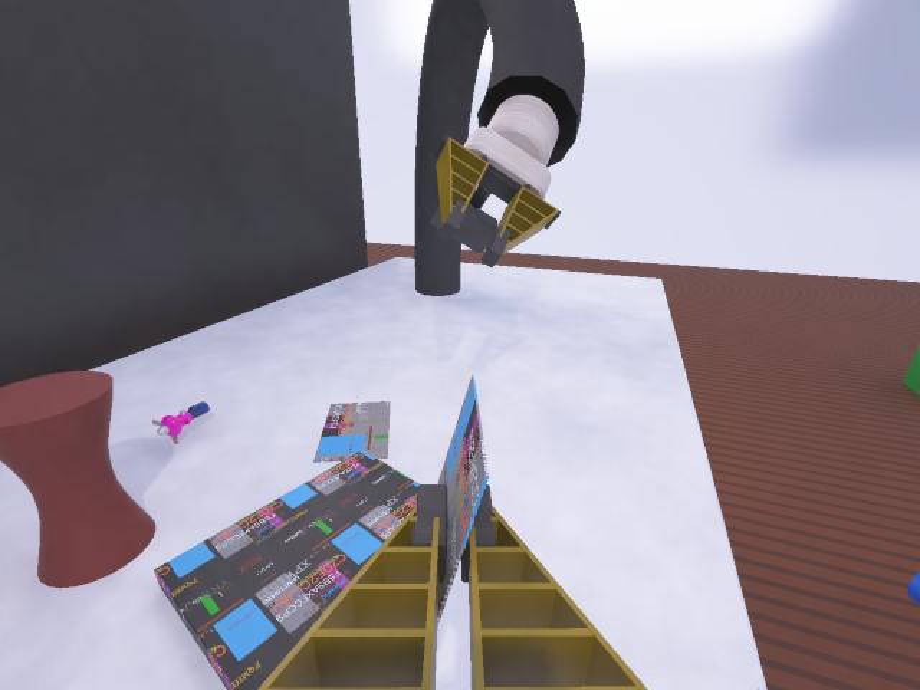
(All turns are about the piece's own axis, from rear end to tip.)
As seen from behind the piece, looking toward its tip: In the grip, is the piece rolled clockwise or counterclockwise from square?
clockwise

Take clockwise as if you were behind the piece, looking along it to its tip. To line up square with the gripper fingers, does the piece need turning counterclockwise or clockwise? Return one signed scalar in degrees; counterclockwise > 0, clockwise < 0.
16.2

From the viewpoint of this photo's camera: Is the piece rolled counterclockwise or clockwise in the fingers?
clockwise

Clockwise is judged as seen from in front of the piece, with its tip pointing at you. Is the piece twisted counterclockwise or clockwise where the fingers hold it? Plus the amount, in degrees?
16.2° counterclockwise
